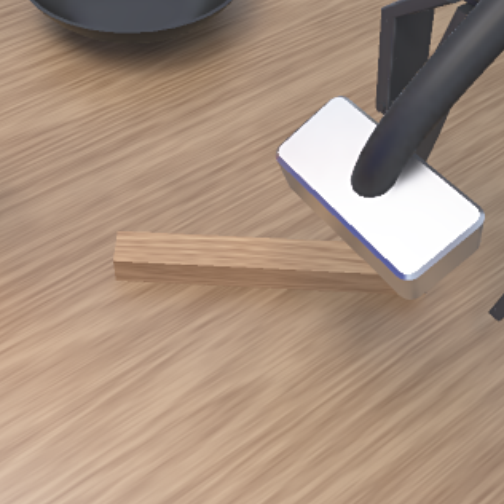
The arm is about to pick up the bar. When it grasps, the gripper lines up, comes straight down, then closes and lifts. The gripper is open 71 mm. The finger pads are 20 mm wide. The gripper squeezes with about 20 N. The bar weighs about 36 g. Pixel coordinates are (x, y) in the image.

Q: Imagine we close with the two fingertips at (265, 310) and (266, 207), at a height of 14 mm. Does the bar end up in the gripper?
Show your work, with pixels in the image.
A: Way in: clear.
The fingers overlap it by 3 mm from their tips.
Width at the pads: 20 mm
Once gripped, the pads press on it head-on.
Weight: about 36 g
Center of mass: (270, 263), 3 mm horizontally from the middle of where it's gripped
The pads can hold that.
Answer: Yes.
